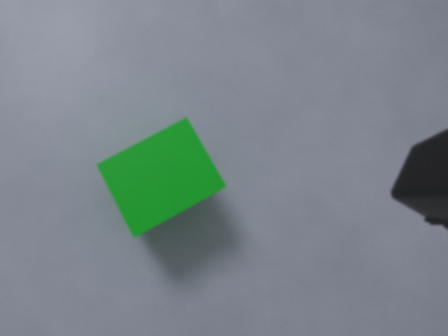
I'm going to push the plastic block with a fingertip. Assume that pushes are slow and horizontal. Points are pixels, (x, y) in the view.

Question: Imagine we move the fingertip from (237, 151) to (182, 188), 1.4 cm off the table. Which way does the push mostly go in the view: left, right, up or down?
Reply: left

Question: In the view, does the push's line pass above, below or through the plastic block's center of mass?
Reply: Below it

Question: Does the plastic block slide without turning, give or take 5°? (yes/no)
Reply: no
